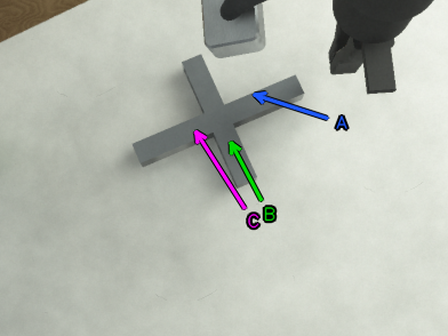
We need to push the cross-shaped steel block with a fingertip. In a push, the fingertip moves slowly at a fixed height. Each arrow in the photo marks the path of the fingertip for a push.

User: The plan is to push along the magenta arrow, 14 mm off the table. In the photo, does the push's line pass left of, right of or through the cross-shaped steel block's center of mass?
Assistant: Left of it

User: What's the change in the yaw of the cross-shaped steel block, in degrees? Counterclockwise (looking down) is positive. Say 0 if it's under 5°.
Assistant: -25
